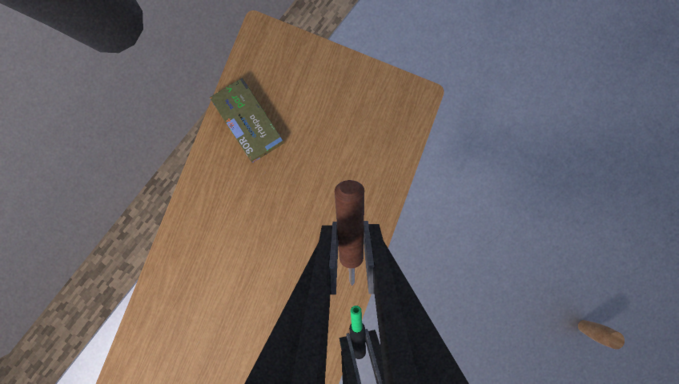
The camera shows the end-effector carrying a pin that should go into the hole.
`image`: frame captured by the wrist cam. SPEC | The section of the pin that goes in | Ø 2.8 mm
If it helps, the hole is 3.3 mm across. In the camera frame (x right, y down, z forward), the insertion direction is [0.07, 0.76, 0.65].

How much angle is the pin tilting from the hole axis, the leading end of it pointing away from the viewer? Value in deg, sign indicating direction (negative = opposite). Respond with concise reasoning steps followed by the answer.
Leading end at (352, 285)
50 mm back along its center line: (350, 226)
If it were straight, that would be at (347, 215)
The difference has a component of 10.8 px toward the viewer
At about 1.71 px/mm, that's 10.8 / 1.71 = 6.3 mm
Its tail end leans asin(6.3 / 50) = 7° that way, so its leading end points away from the viewer
Answer: 7
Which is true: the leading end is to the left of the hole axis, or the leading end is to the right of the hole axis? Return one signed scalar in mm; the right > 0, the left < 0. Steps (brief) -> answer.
Leading end at (352, 285), hole at (355, 310)
Gap along the axis ≈ 19.6 mm
Pushed straight in, it lands at (353, 306)
Its miss has a component of 2.0 px to the left
Scale that way ≈ 1.84 px/mm
Offset = 2.0 / 1.84 = 1.1 mm
Answer: -1.1
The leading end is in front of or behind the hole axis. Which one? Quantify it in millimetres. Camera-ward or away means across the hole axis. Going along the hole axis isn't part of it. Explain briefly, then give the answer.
Leading end at (352, 285), hole at (355, 310)
Gap along the axis ≈ 19.6 mm
Pushed straight in, it lands at (353, 306)
Its miss has a component of 3.4 px away from the viewer
Scale that way ≈ 1.65 px/mm
Offset = 3.4 / 1.65 = 2.1 mm
Answer: 2.1 mm behind
